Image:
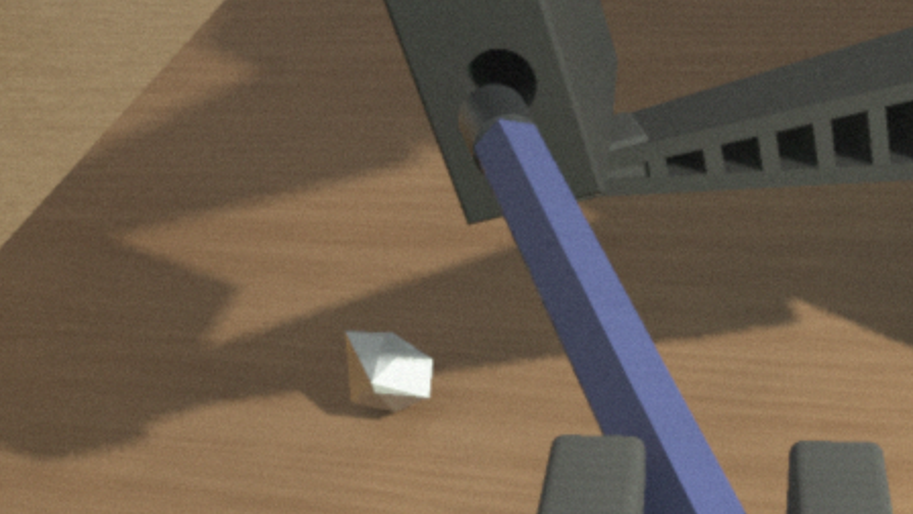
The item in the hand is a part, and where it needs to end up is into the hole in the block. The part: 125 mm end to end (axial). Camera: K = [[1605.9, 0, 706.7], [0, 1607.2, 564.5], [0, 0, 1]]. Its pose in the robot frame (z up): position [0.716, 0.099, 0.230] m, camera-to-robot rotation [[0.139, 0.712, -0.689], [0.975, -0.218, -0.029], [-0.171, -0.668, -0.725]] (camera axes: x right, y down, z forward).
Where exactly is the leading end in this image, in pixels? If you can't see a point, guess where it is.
(492, 116)
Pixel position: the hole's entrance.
(501, 83)
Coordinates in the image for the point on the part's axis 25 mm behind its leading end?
(529, 191)
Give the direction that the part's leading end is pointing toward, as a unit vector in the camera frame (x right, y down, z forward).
[-0.29, -0.59, 0.76]
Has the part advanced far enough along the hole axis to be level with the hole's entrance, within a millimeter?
No
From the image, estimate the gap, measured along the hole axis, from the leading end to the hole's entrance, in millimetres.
11.7
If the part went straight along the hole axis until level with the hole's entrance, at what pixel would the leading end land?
(500, 83)
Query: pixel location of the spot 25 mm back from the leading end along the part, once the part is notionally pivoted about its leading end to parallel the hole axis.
(472, 195)
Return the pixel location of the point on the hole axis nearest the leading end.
(493, 116)
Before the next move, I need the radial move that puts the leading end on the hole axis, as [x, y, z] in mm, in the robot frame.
[0.0, 0.1, 0.0]
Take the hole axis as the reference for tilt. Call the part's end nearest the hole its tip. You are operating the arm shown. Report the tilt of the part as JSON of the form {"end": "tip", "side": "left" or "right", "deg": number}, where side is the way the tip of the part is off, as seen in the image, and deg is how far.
{"end": "tip", "side": "left", "deg": 15}
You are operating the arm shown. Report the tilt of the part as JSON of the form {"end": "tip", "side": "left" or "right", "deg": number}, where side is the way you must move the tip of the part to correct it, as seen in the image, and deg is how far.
{"end": "tip", "side": "right", "deg": 15}
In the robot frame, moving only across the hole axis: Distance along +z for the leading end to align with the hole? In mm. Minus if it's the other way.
0.0
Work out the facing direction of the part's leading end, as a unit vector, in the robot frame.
[-0.98, -0.17, -0.11]
